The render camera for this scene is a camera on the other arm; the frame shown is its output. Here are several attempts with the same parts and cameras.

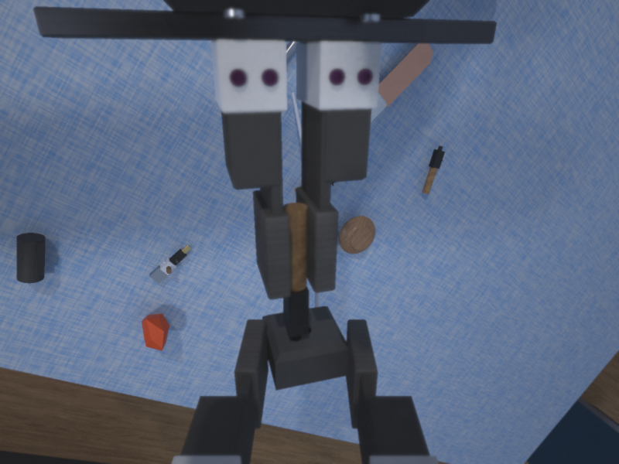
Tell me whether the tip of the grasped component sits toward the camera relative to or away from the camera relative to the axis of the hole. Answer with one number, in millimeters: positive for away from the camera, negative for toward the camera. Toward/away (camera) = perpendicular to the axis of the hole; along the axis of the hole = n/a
-4.7
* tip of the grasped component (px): (295, 337)
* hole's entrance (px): (305, 330)
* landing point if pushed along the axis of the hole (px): (295, 337)

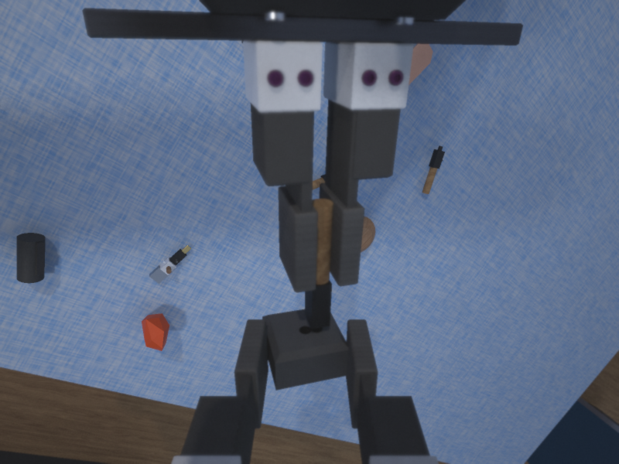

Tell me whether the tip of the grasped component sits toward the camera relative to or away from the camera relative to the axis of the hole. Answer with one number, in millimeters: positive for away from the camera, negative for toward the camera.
0.6
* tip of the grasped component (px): (316, 329)
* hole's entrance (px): (305, 330)
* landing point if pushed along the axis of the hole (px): (316, 329)

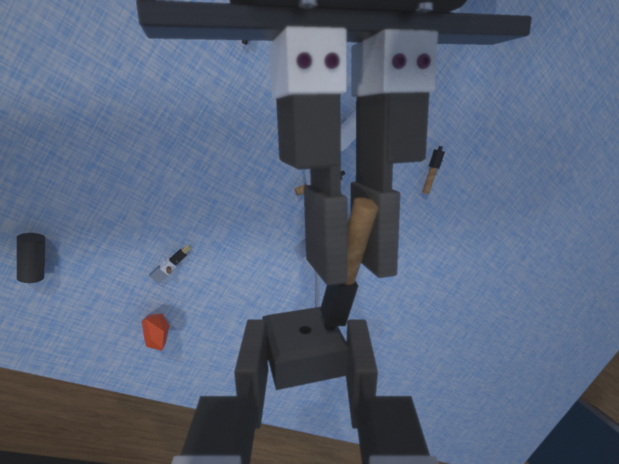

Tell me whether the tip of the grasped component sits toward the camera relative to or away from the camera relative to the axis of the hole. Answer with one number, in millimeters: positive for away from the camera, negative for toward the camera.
-0.8
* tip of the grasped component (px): (329, 326)
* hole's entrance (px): (305, 330)
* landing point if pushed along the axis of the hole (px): (329, 332)

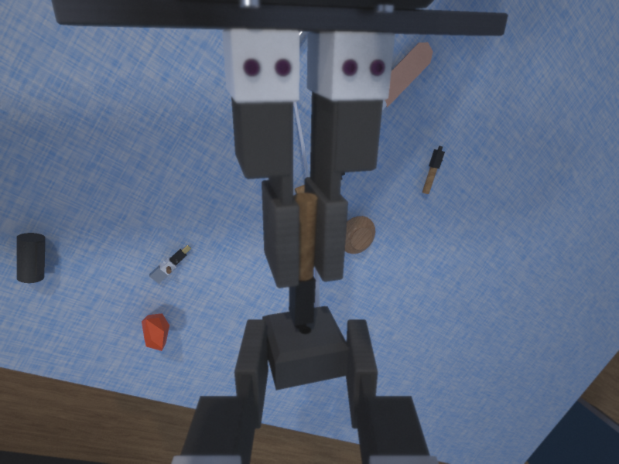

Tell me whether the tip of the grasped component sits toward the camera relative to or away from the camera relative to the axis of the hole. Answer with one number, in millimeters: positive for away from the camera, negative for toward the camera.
-0.6
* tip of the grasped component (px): (300, 325)
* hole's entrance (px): (305, 330)
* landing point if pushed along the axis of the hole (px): (300, 331)

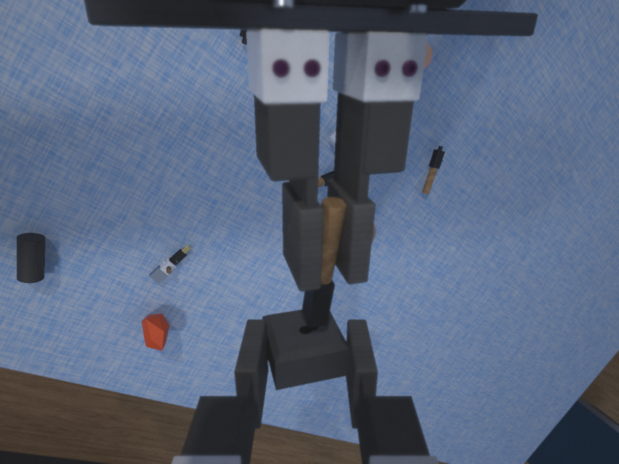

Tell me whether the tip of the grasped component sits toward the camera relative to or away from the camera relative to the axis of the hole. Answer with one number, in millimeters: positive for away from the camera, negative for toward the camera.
-1.0
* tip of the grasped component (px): (312, 326)
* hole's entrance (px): (305, 330)
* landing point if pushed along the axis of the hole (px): (312, 332)

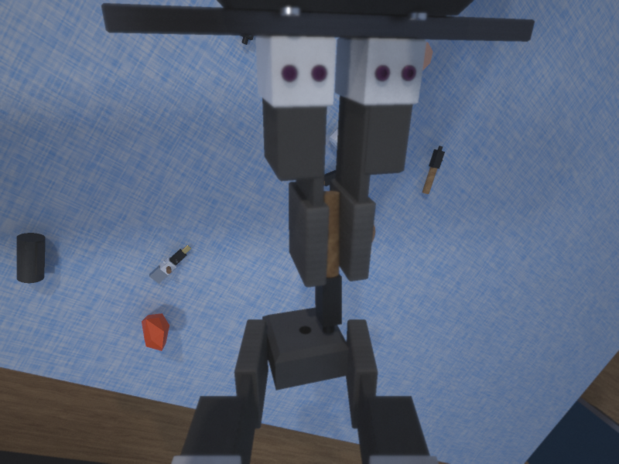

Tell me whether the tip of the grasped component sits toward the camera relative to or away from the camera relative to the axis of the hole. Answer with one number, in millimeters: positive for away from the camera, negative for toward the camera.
-2.5
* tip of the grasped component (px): (328, 330)
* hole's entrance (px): (305, 330)
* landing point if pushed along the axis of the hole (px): (328, 335)

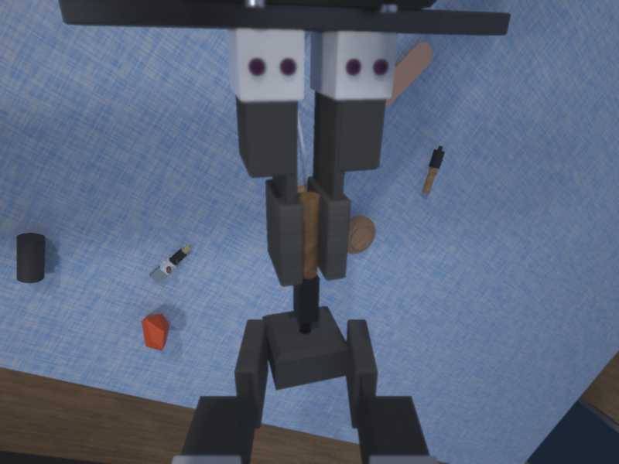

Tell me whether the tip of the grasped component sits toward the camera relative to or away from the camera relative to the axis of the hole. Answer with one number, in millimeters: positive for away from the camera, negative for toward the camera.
0.0
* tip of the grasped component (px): (305, 324)
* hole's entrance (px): (305, 330)
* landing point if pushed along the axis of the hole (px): (305, 330)
